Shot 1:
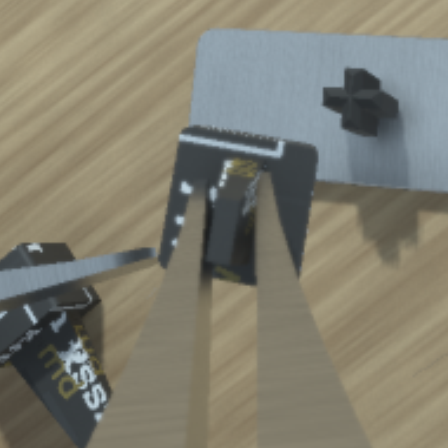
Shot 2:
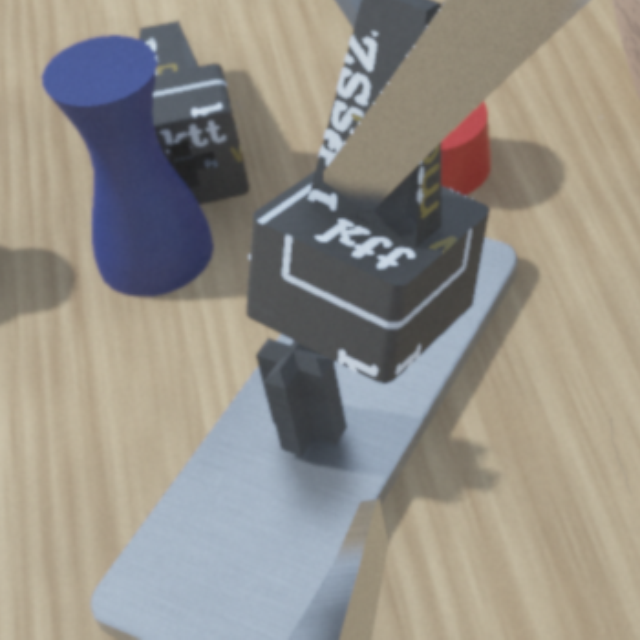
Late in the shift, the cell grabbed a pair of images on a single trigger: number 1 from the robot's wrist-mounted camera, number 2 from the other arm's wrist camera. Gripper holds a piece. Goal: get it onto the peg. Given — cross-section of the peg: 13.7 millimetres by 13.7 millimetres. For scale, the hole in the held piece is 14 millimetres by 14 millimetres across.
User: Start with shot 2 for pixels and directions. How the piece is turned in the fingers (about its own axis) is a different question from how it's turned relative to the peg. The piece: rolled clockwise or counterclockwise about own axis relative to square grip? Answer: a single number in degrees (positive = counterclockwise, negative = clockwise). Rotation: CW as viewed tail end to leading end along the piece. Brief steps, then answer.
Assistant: Across its leading end, its midline runs from (292, 275) to (434, 343)
Square in the fingers, that would run from (281, 287) to (444, 329)
So it's rolled about 16° clockwise
Final answer: -16
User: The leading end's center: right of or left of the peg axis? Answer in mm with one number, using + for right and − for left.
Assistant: 12.3
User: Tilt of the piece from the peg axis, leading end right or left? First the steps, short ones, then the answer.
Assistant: Leading end at (362, 308)
50 mm back along its center line: (400, 11)
If it were straight, that would be at (317, 46)
The difference has a component of 91.0 px right
At about 7.72 px/mm, that's 91.0 / 7.72 = 11.8 mm
Its tail end leans asin(11.8 / 50) = 14° that way, so its leading end points left
Final answer: Left
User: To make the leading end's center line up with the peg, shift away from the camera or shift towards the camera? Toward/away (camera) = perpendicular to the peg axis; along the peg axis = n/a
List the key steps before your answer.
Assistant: Shot 2: leading end at (362, 308), peg at (292, 350)
Shot 1: leading end at (244, 199), peg at (350, 97)
Let g be the gap along the axis, d the offset away from shot 2's camera, and s the offset to the right in shot 2
s ≈ 12.3 mm
In shot 2 it looks 3.5 mm out along the axis: 0.66 g + 0.75 d - 0.03 s = 3.5
In shot 1 it looks 27.6 mm across the axis (down is positive): -0.89 d + 0.46 s = 27.6
Solving: g = 33.9 mm, d = -24.7 mm
Final answer: Away
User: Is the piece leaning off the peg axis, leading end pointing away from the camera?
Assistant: No
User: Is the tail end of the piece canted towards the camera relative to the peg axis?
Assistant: No
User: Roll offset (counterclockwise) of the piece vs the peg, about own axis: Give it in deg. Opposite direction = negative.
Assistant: -5
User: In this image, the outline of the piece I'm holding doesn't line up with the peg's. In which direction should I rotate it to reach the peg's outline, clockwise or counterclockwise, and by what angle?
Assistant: Counterclockwise, 5°.
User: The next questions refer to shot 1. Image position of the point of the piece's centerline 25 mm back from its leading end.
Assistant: (235, 212)
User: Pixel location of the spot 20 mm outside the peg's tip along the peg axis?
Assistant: (329, 85)
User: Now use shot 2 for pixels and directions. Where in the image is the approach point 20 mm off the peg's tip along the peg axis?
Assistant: (275, 273)
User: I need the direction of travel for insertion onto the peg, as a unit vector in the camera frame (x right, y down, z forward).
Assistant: [0.02, 0.74, 0.67]
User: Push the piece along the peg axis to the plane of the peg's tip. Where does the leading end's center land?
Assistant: (385, 443)
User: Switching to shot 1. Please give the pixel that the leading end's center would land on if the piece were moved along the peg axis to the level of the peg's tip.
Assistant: (290, 205)
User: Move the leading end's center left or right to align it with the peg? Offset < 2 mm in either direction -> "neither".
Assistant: Right
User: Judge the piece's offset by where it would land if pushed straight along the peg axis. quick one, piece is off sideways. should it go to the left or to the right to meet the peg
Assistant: to the right
